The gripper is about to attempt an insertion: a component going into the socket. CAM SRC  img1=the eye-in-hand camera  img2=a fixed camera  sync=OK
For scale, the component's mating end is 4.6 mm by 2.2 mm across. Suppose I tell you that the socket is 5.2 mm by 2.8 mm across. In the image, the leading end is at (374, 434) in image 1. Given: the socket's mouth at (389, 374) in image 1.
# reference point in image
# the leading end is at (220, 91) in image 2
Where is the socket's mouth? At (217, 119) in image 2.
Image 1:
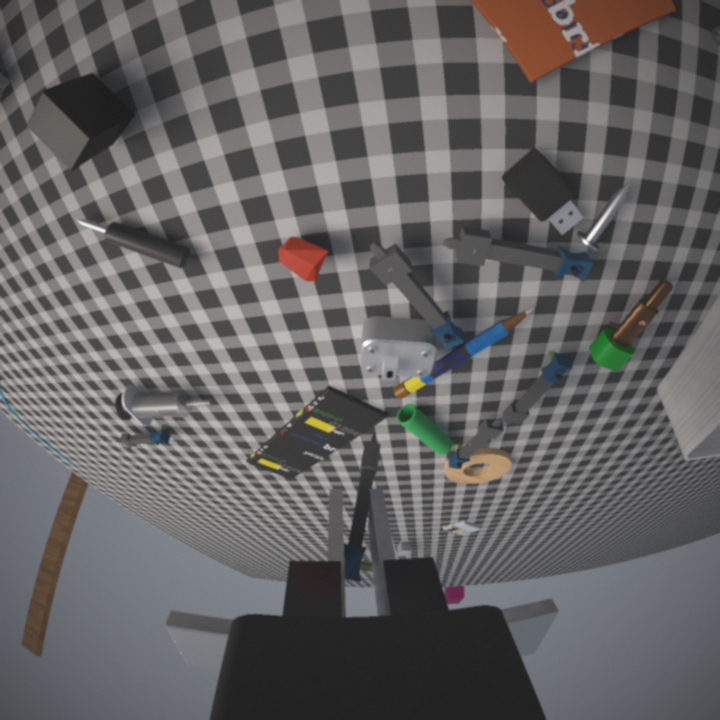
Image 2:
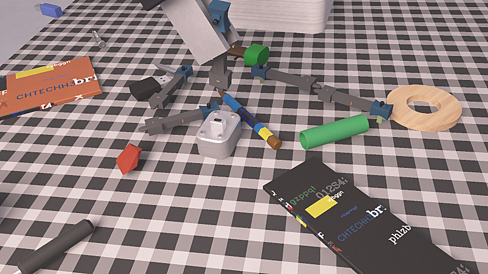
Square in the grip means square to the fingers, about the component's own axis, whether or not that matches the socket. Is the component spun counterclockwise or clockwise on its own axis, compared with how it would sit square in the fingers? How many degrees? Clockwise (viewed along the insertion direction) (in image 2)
Unclear from this view: somewhere between 22° clockwise and 11° counterclockwise. I'd look again from closer, or from another side.
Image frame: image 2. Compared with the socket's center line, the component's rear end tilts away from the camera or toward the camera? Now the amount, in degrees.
Toward, 9°
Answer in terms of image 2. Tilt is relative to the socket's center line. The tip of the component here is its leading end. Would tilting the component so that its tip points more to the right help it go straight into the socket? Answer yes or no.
yes
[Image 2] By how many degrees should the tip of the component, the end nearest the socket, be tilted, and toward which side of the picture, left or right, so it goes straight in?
4° to the right
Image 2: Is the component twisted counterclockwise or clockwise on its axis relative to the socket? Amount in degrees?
Can't tell exactly from this view: probably between 18° clockwise and 16° counterclockwise. A closer look or another angle would help.
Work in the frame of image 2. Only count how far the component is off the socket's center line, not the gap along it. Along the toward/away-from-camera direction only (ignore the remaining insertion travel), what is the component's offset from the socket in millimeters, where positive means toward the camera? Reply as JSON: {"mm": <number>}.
{"mm": 8.1}
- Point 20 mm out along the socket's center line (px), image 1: (389, 410)
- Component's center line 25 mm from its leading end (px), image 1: (364, 490)
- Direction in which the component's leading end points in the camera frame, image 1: [0.17, -0.81, 0.56]
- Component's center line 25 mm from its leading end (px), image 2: (220, 60)
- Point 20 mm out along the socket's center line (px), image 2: (215, 96)
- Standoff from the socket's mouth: 28.2 mm
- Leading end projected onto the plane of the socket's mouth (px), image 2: (224, 126)
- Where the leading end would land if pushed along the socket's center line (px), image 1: (376, 383)
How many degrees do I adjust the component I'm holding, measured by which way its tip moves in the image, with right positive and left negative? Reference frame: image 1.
-7°
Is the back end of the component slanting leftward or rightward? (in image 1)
It slants leftward.
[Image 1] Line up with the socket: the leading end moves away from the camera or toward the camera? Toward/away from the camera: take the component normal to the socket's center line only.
Toward
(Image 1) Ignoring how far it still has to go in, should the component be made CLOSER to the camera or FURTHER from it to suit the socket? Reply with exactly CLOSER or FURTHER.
CLOSER
